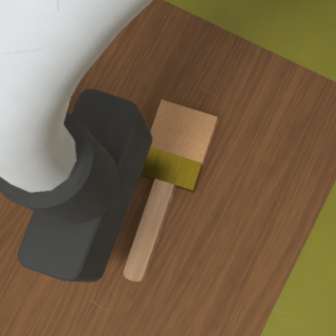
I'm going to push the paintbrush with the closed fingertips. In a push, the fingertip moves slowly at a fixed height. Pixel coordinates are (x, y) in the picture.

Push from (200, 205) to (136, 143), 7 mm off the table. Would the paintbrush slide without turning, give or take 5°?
No
